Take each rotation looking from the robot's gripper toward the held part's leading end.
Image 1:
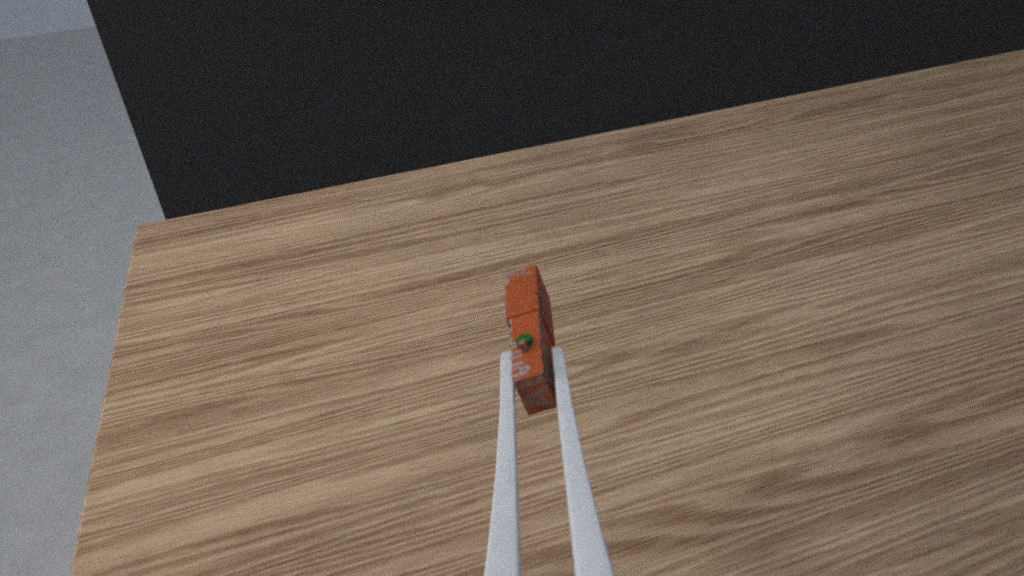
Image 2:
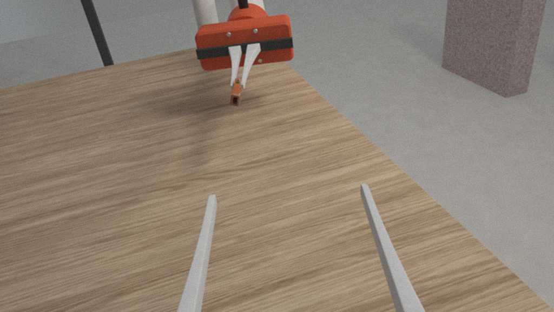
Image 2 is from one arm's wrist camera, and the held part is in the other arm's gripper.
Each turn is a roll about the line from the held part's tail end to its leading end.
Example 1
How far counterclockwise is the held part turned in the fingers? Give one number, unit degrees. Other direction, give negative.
+16
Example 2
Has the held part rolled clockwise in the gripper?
no
